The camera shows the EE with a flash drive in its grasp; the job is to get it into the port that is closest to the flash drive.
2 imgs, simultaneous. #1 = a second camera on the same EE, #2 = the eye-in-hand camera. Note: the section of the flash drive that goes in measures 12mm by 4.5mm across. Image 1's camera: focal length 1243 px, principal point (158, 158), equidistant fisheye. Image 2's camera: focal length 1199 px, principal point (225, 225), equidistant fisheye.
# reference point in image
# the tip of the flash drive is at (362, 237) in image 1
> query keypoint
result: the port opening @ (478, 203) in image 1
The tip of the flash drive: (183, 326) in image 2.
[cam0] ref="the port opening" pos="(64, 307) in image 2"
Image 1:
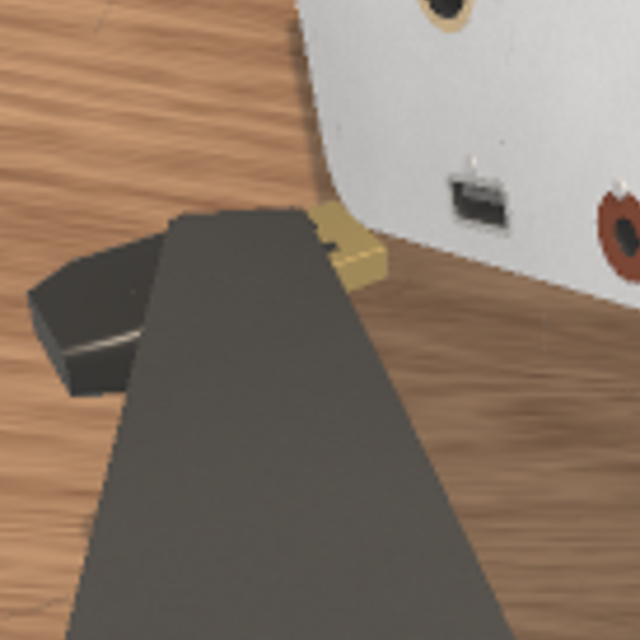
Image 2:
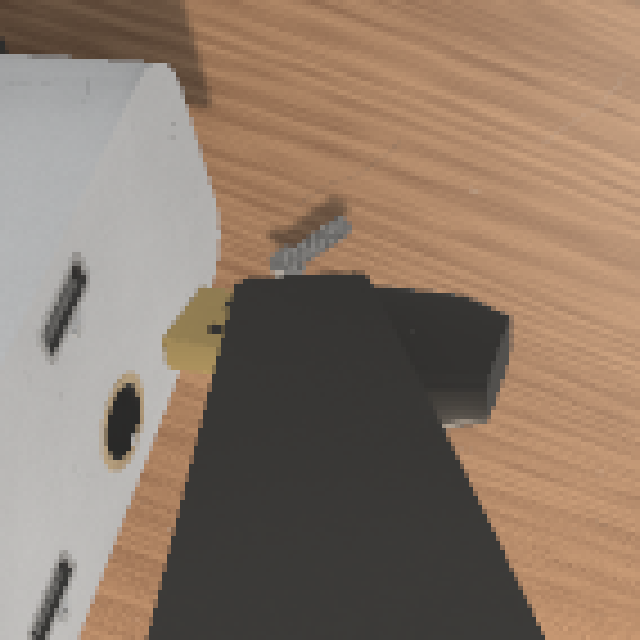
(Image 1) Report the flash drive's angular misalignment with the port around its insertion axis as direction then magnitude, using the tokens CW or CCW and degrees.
CW 22
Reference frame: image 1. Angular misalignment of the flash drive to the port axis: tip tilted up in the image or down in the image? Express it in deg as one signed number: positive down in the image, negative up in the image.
-3
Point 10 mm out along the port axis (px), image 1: (409, 224)
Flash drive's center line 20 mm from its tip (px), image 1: (208, 290)
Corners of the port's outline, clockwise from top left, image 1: (450, 180), (502, 190), (508, 229), (456, 216)
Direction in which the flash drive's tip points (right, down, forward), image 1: [0.92, -0.27, 0.28]
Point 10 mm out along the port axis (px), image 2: (135, 318)
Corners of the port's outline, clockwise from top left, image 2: (76, 258), (86, 281), (52, 357), (40, 336)
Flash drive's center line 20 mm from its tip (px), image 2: (338, 347)
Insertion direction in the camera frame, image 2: [-0.94, -0.11, 0.34]
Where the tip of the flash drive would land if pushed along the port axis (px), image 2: (64, 307)
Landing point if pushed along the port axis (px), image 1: (478, 204)
